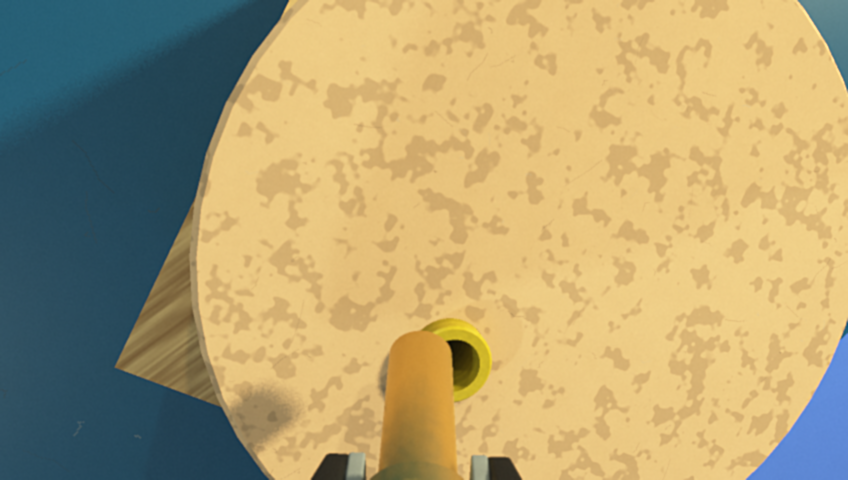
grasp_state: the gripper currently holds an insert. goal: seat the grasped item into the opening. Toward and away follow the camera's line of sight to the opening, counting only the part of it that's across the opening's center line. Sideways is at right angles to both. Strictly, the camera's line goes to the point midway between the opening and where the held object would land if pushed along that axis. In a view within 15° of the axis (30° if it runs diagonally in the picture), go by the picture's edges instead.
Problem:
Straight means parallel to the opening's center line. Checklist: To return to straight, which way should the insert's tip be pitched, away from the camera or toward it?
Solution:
The tip should be pitched 9° away from the camera.
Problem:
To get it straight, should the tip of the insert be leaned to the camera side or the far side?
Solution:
Lean it 9° to the far side.
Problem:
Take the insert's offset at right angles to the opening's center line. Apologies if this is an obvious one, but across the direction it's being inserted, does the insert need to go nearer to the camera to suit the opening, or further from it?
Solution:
further
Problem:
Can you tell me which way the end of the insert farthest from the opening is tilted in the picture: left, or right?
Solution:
Left
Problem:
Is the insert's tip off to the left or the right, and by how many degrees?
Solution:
The right, 16°
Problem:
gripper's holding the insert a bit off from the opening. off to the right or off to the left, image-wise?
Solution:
to the left
